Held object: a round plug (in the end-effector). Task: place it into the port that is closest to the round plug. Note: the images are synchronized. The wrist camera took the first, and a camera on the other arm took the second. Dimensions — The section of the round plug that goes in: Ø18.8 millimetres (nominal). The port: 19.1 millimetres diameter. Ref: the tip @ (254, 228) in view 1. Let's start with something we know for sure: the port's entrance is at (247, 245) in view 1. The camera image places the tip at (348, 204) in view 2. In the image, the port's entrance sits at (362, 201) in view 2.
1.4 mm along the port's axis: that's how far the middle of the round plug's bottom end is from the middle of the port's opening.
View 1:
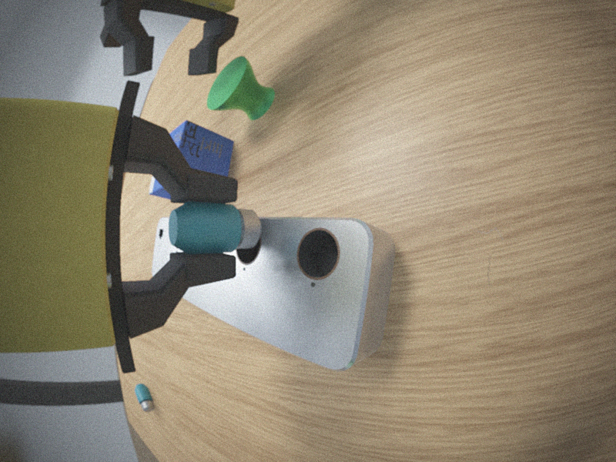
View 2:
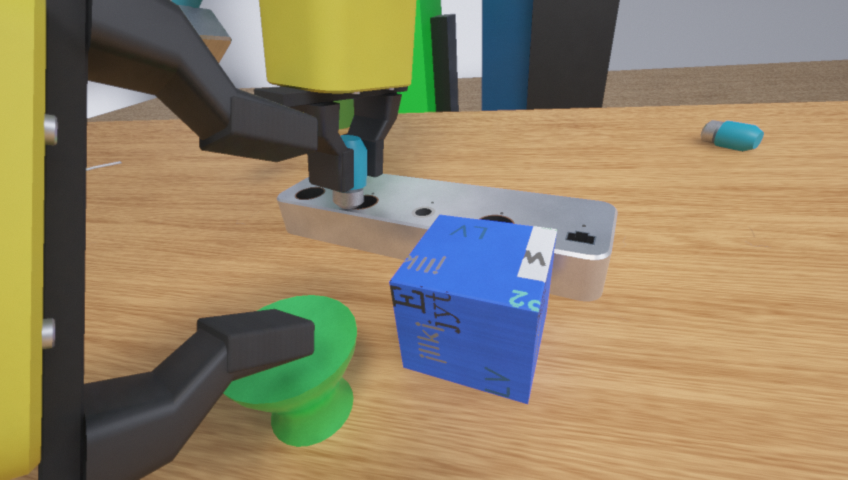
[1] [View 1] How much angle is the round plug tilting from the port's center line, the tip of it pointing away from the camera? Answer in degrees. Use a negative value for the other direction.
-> -6
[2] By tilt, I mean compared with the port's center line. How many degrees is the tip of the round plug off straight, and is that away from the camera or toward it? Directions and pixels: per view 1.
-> 6°, toward the camera
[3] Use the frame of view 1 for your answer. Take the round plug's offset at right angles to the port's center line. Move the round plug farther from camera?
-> Yes
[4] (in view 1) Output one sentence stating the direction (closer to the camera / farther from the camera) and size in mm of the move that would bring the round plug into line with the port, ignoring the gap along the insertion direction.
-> Move it 4 mm farther from the camera.
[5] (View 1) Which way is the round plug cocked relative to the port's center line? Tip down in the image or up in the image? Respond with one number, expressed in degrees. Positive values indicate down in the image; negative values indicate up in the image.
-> -9
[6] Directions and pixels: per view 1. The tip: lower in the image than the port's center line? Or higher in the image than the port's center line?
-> Higher
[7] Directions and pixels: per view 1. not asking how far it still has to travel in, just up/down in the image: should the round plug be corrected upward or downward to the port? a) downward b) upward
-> a
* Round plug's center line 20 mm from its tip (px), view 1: (217, 228)
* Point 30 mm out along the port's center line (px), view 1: (195, 236)
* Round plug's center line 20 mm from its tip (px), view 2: (347, 173)
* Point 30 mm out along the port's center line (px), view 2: (354, 156)
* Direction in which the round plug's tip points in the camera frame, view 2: [-0.08, 0.88, 0.46]
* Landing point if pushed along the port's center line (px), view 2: (348, 206)
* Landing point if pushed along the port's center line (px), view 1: (256, 229)
